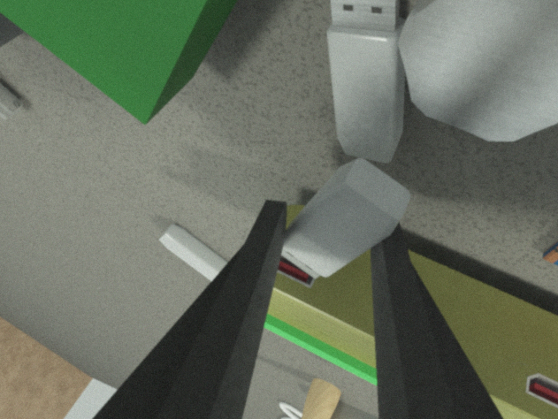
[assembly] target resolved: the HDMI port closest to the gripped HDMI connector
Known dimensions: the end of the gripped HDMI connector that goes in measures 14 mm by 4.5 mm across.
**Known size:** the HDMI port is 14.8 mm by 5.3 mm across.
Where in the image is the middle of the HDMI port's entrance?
(291, 267)

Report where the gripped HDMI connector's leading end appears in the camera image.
(298, 258)

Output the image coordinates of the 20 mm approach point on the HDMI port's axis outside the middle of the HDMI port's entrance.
(296, 235)

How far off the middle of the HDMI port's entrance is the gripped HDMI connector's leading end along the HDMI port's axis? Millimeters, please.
10 mm

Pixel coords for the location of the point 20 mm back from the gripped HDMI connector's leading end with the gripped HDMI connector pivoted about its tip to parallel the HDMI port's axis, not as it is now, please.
(305, 222)

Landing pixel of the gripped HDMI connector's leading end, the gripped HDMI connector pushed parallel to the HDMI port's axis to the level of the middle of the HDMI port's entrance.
(295, 273)

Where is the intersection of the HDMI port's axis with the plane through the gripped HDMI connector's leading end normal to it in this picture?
(293, 251)

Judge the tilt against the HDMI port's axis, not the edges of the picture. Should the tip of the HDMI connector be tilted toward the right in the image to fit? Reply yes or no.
yes

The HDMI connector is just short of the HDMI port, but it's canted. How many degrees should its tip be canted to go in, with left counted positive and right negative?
-16°

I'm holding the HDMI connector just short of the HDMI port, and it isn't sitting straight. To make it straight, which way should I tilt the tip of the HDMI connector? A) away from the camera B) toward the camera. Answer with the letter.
B

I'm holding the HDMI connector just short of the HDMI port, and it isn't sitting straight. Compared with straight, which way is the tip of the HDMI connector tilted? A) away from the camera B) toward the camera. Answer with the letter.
A

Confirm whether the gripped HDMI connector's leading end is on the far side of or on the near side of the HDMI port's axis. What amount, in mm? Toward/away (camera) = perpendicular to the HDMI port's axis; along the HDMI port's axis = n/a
2 mm to the near side

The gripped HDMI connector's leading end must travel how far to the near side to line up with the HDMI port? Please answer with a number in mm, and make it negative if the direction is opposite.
-2

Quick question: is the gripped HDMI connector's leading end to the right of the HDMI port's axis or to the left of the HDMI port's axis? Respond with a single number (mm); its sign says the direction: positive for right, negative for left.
2
